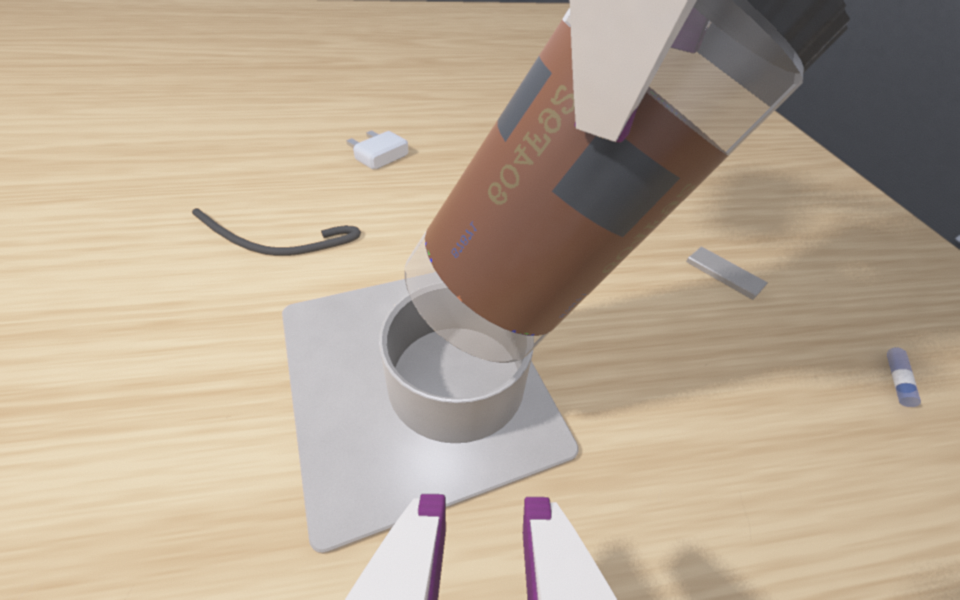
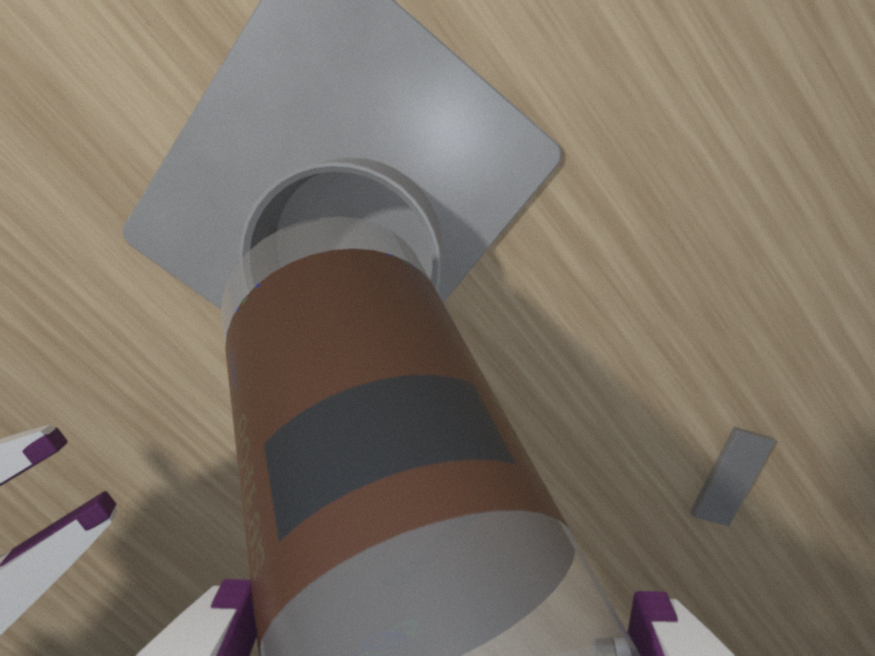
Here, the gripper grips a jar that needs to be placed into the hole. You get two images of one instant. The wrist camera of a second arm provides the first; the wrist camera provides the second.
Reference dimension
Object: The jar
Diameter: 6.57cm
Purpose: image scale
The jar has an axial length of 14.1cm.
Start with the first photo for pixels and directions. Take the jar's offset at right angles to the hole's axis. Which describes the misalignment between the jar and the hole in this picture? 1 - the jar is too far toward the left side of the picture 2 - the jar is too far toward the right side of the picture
2

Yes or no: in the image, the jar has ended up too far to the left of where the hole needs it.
No

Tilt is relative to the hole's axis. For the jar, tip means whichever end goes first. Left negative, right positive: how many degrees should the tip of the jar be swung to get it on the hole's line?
30°

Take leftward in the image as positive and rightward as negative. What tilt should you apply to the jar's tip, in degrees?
-30°

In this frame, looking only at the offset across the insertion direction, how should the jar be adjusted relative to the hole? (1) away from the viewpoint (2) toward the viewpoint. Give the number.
1

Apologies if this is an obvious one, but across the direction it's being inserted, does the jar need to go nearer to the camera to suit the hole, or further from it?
further

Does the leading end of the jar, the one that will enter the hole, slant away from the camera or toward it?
toward

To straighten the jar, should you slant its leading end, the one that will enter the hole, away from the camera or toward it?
away
